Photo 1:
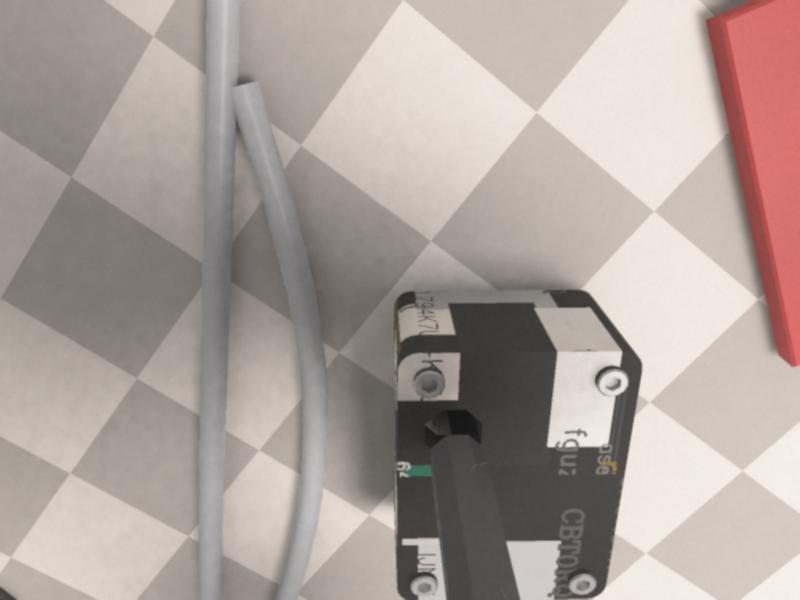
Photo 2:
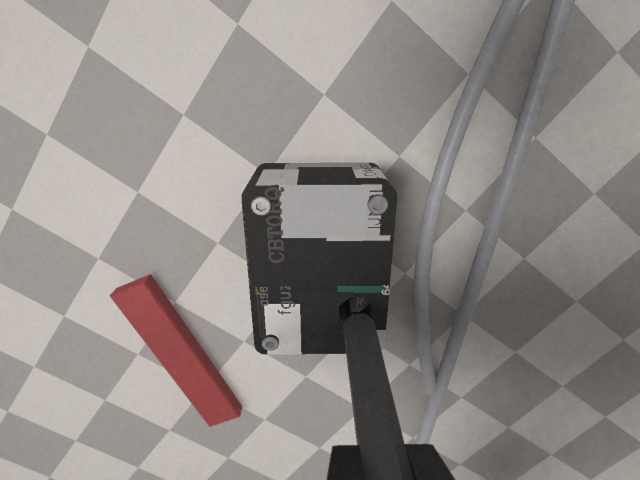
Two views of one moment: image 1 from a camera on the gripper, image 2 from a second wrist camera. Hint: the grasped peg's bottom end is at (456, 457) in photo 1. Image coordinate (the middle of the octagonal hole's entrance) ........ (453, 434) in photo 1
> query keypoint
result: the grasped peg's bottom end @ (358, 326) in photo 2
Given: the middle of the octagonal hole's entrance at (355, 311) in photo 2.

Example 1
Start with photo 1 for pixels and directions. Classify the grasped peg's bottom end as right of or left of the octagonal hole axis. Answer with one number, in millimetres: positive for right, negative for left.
-0.2
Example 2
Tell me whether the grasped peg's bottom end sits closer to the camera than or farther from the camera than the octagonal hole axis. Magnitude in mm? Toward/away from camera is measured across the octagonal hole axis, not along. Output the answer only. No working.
0.3 mm closer
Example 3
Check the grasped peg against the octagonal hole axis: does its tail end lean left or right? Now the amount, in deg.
0°
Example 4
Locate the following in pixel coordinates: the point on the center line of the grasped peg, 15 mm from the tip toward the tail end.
(467, 517)
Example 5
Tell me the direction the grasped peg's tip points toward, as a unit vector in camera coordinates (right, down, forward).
[-0.02, -0.39, 0.92]
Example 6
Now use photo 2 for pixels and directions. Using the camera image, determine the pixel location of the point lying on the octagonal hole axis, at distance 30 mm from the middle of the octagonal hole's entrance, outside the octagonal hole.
(368, 382)
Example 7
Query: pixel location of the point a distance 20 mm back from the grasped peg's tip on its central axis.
(367, 374)
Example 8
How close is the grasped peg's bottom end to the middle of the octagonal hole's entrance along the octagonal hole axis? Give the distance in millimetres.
7.3 mm
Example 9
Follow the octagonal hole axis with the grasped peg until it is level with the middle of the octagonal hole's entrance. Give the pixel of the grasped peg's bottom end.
(356, 312)
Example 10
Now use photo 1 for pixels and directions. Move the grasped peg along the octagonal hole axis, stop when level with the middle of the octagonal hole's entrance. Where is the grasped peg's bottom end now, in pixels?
(452, 432)
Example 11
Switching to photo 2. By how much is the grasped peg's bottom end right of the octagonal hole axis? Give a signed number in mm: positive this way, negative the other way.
0.2
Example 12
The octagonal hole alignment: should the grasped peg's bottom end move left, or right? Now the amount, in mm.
0.2 mm left
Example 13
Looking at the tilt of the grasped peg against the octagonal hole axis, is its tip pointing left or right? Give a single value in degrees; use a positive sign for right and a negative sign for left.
0
